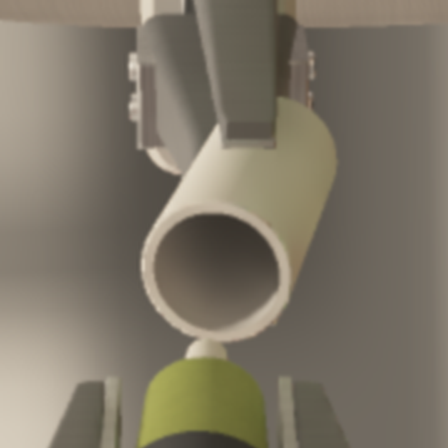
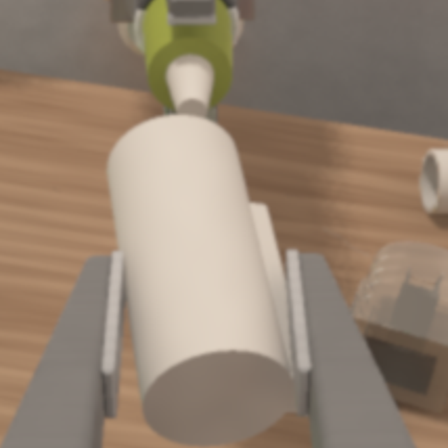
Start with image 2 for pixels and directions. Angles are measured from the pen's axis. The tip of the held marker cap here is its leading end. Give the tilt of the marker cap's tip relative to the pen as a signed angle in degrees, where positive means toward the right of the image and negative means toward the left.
-6°
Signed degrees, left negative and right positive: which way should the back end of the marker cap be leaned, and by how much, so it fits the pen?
-6°
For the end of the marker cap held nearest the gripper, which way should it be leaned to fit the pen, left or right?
left
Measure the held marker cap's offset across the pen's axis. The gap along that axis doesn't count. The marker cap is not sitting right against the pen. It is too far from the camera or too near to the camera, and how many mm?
Too far from the camera, by 0.7 mm.
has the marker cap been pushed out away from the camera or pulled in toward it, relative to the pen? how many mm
pushed out away from the camera, 0.7 mm
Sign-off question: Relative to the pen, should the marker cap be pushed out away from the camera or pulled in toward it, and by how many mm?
In toward the camera, 0.7 mm
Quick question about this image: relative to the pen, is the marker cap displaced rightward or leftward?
It's displaced leftward.
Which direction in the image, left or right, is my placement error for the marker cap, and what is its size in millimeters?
Left, 3.2 mm
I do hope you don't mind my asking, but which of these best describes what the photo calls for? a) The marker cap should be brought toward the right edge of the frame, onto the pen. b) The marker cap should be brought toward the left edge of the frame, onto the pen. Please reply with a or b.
a
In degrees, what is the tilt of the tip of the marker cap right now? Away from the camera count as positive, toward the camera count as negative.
-10°
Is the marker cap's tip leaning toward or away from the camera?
It's leaning toward the camera.
